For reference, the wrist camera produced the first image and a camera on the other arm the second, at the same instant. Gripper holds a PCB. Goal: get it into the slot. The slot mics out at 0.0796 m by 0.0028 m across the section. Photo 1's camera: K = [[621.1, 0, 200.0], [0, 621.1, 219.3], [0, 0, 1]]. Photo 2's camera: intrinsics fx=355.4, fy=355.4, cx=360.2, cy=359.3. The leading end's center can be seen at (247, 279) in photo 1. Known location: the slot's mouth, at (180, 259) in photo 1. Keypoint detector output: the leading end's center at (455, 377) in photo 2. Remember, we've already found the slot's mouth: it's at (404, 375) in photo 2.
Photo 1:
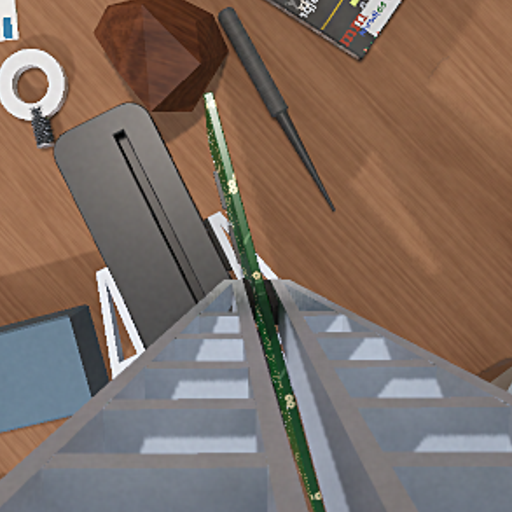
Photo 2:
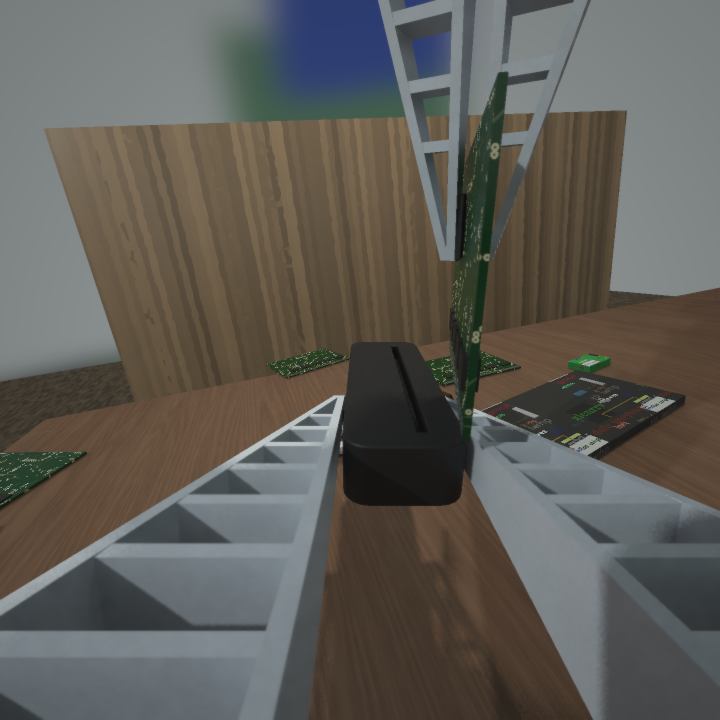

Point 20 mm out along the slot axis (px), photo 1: (176, 264)
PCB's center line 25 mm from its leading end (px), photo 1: (253, 289)
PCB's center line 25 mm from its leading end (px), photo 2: (462, 297)
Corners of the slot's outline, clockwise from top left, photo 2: (391, 345), (397, 345), (428, 430), (417, 430)
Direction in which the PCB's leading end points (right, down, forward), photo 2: [0.00, 0.95, 0.30]
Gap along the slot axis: 4 mm
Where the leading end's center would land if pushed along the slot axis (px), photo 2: (454, 389)
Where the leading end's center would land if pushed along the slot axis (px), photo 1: (246, 277)
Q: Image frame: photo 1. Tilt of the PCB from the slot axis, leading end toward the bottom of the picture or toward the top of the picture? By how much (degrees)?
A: 0.0°
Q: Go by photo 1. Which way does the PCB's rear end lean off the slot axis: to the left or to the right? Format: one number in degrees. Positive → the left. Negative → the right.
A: 0.0
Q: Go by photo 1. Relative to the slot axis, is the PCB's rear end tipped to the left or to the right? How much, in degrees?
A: 0.0°
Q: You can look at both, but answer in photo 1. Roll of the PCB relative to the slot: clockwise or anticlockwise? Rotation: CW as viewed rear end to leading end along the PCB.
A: Clockwise
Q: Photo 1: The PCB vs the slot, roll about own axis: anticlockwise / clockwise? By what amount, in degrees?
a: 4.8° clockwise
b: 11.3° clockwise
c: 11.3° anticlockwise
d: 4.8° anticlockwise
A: b
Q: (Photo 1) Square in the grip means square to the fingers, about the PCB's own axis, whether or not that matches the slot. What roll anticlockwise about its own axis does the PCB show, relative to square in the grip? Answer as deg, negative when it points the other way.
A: 14.4
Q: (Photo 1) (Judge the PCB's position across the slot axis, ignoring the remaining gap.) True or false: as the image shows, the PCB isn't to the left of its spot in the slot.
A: True
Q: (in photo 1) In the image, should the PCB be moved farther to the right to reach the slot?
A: No
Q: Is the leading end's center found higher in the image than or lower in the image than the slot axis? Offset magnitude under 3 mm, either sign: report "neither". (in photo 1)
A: Lower
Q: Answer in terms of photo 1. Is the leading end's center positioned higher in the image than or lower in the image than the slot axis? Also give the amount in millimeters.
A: 5 mm lower
